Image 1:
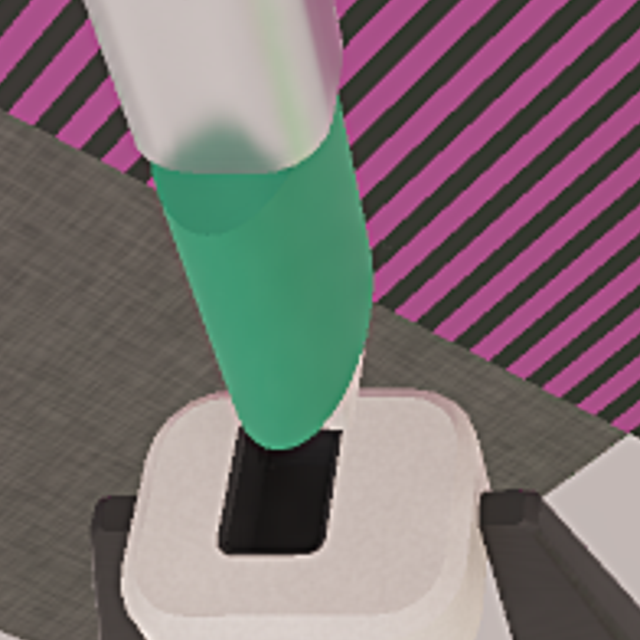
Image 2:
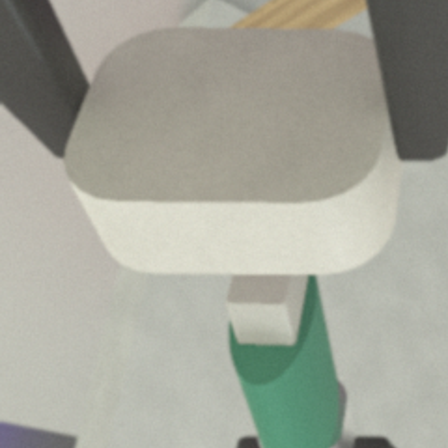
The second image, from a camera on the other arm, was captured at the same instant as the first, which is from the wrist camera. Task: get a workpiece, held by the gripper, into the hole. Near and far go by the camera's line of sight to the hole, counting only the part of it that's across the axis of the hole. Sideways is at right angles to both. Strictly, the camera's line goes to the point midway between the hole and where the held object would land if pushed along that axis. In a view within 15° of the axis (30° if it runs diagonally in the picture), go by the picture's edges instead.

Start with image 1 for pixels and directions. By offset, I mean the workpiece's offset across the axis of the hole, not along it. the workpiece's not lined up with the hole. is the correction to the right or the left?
to the left
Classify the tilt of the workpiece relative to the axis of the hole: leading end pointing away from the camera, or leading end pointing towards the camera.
Away
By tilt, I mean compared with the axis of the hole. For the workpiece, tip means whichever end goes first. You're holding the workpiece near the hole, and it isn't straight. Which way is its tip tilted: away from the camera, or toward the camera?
away
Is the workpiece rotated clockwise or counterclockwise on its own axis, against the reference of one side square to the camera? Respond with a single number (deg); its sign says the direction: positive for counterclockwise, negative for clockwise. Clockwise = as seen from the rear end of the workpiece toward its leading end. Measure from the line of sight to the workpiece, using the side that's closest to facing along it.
-21
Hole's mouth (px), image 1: (280, 484)
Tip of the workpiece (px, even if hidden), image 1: (317, 369)
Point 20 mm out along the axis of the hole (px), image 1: (240, 396)
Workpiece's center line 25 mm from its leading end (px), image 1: (279, 233)
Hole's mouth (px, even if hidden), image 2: (284, 181)
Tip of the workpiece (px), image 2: (262, 268)
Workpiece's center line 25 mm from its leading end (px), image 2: (285, 353)
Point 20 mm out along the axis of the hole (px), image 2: (310, 267)
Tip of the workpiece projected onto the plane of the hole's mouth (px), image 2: (227, 171)
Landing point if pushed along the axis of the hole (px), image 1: (355, 470)
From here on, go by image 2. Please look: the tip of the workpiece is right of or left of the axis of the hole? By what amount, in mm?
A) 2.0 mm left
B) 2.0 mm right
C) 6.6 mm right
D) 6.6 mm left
D
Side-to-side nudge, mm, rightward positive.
6.6 mm
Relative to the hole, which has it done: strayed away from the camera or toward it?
away
